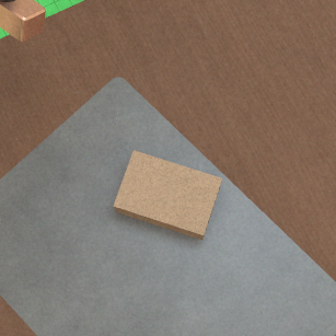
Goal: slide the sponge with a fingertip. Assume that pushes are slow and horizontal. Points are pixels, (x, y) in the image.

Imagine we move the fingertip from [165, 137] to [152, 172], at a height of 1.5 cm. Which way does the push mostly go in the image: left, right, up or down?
down

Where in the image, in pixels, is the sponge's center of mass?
[168, 195]

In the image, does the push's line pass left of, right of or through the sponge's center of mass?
Left of it

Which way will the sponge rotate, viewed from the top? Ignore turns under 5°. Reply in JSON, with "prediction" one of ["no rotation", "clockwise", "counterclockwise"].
{"prediction": "counterclockwise"}
